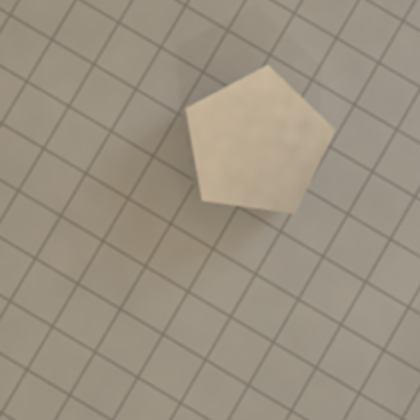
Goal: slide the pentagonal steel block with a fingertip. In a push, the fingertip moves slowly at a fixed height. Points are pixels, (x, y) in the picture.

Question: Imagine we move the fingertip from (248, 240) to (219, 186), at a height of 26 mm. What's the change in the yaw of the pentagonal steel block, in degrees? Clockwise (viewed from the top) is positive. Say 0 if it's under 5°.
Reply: 19
